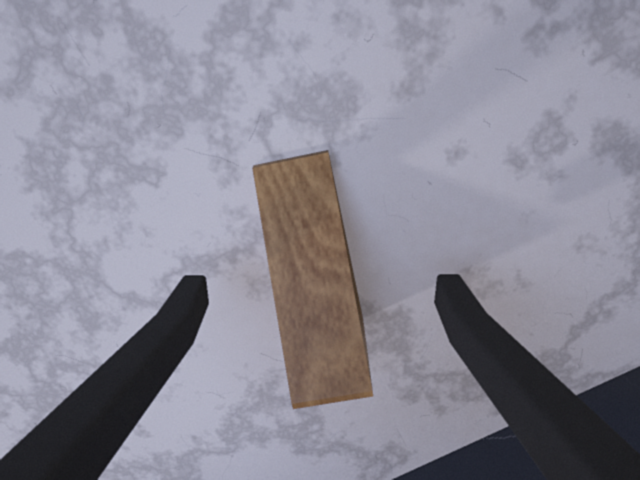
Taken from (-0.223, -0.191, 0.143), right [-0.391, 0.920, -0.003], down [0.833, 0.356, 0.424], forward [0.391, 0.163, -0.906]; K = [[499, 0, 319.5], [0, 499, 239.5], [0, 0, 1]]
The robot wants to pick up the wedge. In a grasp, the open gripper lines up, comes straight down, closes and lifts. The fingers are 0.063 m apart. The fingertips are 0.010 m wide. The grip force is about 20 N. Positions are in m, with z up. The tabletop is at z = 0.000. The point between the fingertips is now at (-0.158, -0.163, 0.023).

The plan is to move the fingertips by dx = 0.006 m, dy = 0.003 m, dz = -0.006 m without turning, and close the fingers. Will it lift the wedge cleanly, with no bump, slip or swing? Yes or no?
Yes

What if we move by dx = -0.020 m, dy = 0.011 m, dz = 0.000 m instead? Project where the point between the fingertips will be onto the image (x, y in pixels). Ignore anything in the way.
(387, 244)

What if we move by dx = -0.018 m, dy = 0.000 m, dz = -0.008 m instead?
(346, 225)
